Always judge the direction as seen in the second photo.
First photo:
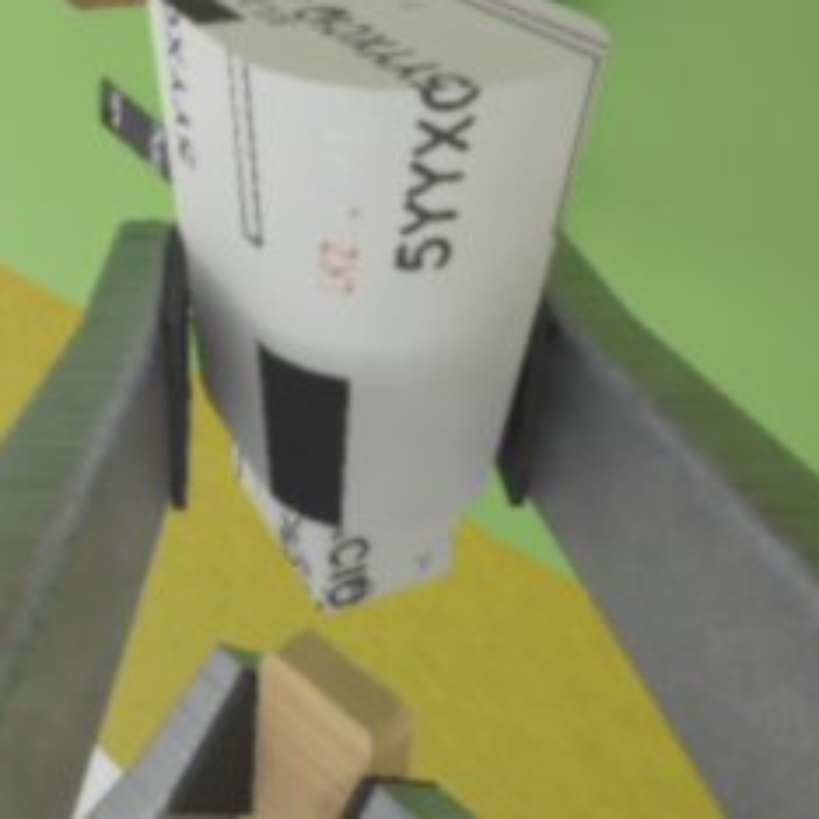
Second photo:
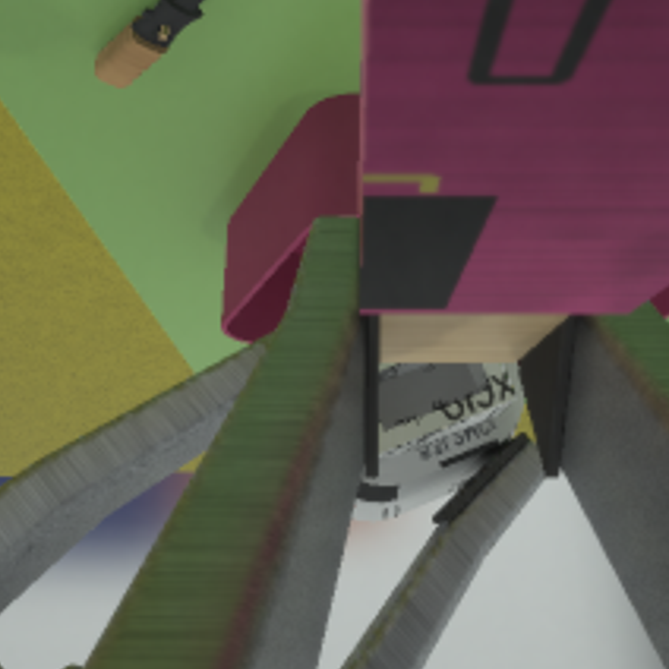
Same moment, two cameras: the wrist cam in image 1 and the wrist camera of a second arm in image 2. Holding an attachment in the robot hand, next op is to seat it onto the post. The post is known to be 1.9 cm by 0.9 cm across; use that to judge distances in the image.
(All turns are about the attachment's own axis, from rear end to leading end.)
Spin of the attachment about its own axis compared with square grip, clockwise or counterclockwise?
Clockwise
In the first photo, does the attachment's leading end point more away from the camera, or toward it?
Away
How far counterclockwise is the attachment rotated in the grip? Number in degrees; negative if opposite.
-22
